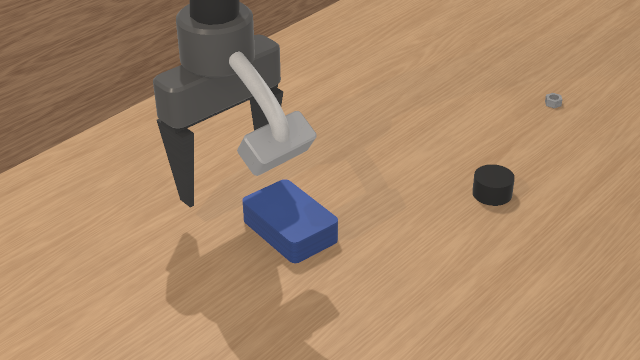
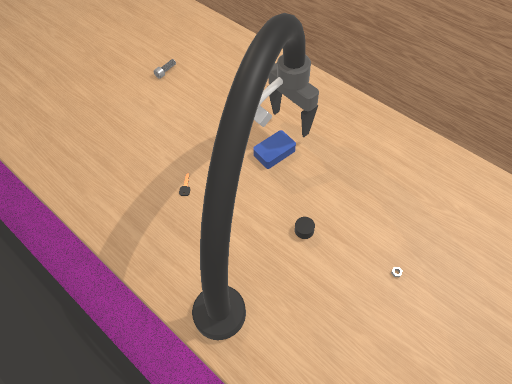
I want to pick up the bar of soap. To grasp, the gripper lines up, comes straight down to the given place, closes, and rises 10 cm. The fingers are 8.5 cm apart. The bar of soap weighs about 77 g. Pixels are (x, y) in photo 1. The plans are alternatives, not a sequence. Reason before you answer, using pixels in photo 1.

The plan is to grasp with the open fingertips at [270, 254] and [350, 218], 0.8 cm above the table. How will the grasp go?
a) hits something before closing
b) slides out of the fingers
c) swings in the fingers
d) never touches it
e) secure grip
Way in: clear.
The fingers overlap it by 1.5 cm from their tips.
Width at the pads: 5.2 cm
Once gripped, the pads press on it head-on.
Weight: about 77 g
Center of mass: [289, 219], 2.6 cm horizontally from the middle of where it's gripped
The pads can hold that.
Answer: e

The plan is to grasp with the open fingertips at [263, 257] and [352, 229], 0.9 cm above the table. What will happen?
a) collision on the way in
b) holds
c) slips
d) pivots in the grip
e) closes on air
Way in: clear.
The fingers overlap it by 1.4 cm from their tips.
Width at the pads: 5.2 cm
Once gripped, the pads press on it about 5° from head-on.
Weight: about 77 g
Center of mass: [289, 219], 3.4 cm horizontally from the middle of where it's gripped
The pads can hold that.
Answer: b
